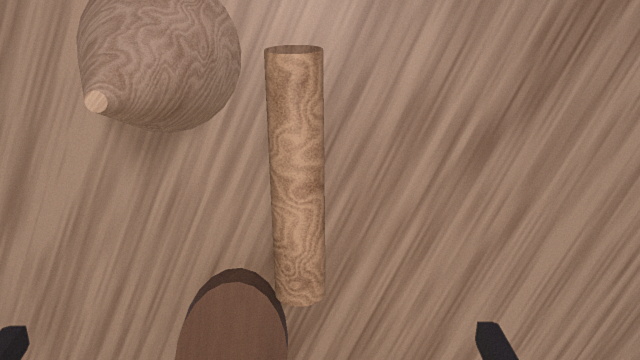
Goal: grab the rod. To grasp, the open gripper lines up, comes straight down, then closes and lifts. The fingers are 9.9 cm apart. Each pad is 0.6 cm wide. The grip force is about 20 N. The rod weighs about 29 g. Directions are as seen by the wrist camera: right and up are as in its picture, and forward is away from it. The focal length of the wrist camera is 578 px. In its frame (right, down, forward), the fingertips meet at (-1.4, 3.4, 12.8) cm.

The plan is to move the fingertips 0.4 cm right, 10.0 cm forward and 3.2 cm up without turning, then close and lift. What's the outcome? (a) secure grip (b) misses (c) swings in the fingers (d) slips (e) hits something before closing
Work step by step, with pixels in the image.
Open fingertips: (165, 184) and (417, 184)
Their height above the table: 3.2 cm
Way in: clear.
Between the pads: nothing. They close 0.8 cm short of it.
Answer: b

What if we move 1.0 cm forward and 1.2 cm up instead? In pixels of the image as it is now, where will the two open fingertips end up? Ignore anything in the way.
(48, 270) and (465, 268)

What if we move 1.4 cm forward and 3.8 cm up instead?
(57, 160) and (460, 161)
